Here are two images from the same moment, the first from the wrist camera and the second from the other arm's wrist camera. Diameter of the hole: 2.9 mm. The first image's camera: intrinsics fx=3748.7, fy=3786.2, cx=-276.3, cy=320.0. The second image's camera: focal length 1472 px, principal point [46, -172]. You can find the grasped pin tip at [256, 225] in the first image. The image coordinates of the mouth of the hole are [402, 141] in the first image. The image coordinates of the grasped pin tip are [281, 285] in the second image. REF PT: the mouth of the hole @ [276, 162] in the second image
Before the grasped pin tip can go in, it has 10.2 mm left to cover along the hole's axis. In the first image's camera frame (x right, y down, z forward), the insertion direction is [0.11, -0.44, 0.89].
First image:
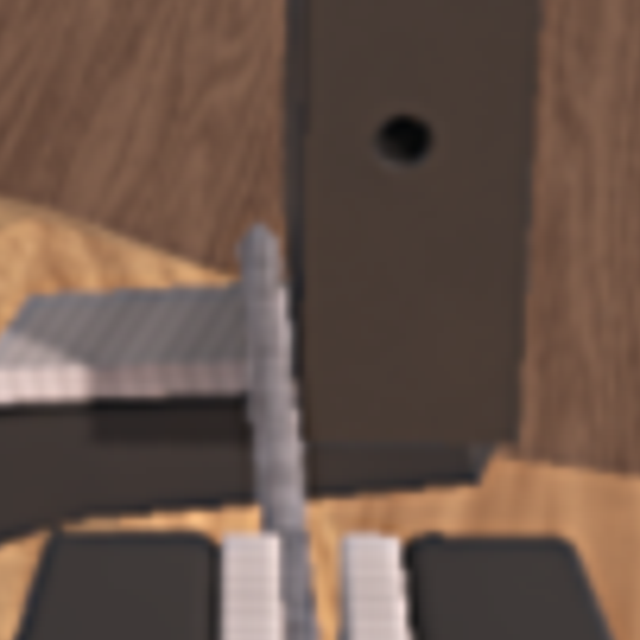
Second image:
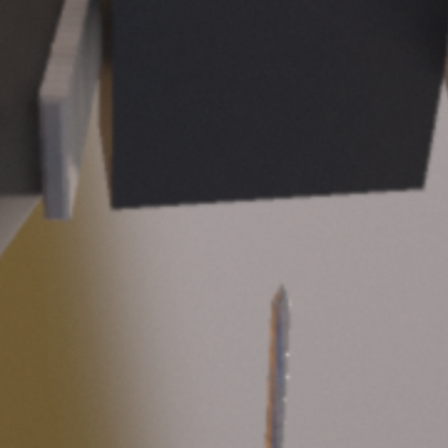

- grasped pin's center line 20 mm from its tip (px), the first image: [271, 384]
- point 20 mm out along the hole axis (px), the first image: [423, 302]
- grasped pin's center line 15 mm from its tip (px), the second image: [277, 372]
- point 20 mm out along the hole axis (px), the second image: [264, 286]
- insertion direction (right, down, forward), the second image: [-0.02, -0.84, -0.54]
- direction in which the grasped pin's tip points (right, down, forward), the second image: [-0.06, -0.83, -0.56]
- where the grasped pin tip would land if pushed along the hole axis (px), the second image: [289, 219]
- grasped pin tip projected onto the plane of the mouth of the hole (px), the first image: [253, 147]
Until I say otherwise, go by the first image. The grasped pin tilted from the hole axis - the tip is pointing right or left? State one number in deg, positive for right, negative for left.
-1
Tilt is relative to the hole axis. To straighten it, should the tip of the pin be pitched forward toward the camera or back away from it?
The tip should be pitched forward toward the camera.
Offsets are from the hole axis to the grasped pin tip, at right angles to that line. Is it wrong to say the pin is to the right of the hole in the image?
Yes
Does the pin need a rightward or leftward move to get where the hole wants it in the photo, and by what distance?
Rightward, 8.1 mm
